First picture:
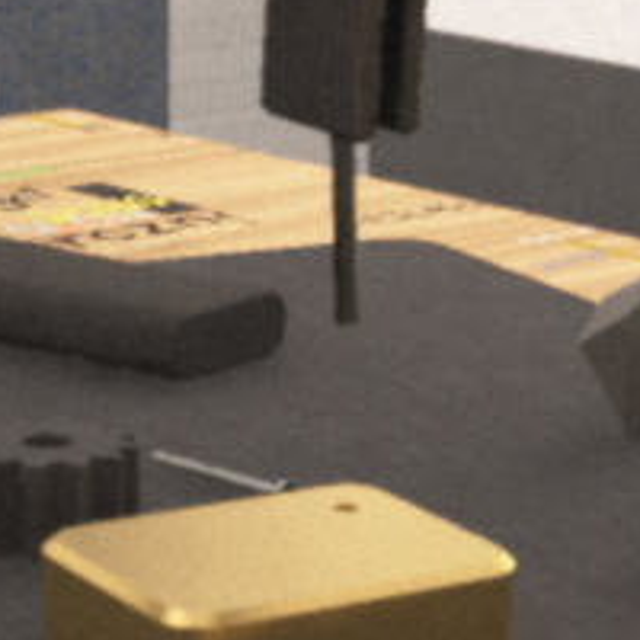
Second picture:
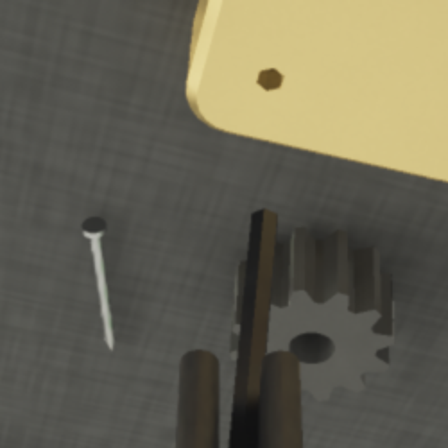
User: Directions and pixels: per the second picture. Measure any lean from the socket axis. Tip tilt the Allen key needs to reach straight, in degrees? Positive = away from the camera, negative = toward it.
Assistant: +6°

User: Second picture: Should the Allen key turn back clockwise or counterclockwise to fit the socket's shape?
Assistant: clockwise

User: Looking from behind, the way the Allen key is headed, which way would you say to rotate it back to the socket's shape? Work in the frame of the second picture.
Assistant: Clockwise.

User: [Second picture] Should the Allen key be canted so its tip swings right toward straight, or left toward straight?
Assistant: Left
